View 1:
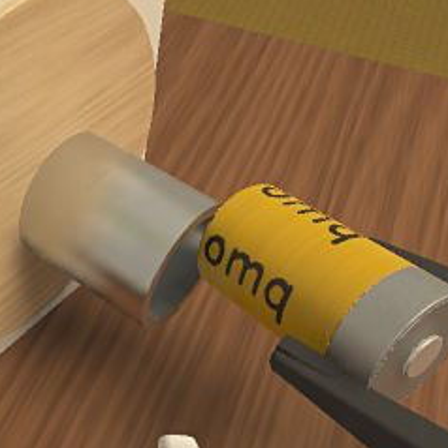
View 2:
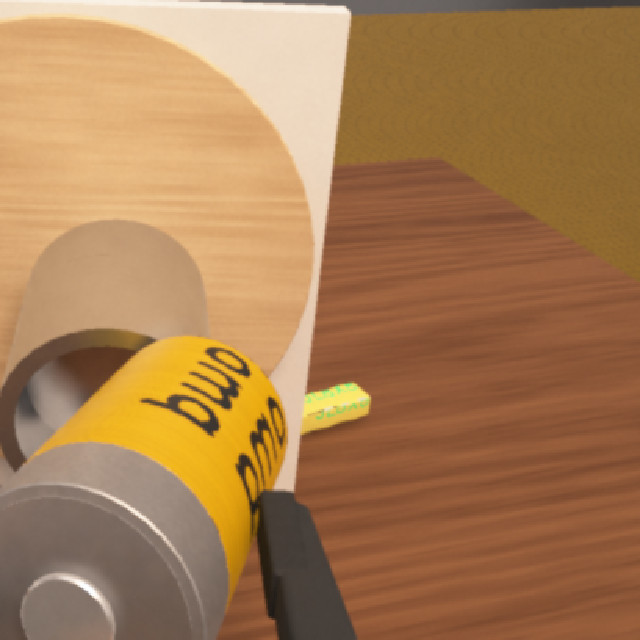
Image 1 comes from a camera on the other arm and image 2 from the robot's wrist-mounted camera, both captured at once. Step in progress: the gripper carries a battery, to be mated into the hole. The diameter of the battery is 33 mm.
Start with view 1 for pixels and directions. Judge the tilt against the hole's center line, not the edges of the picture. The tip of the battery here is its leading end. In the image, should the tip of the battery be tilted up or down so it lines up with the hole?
down

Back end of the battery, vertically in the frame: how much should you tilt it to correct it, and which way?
4°, up

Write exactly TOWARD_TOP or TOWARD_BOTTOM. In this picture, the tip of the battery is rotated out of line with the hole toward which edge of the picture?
TOWARD_TOP

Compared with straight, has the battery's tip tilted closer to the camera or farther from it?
Farther from the camera.

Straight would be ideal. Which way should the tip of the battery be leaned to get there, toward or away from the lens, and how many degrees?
Toward the lens, 22°

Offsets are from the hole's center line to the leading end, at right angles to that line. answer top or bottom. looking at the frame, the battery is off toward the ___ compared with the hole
top

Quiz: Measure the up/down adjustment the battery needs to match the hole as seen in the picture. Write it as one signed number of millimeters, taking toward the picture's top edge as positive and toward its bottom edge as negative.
-16 mm

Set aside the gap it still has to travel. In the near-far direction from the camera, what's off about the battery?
It's too far from the camera.

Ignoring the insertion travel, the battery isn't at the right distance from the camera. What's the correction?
Bring it closer to the camera.
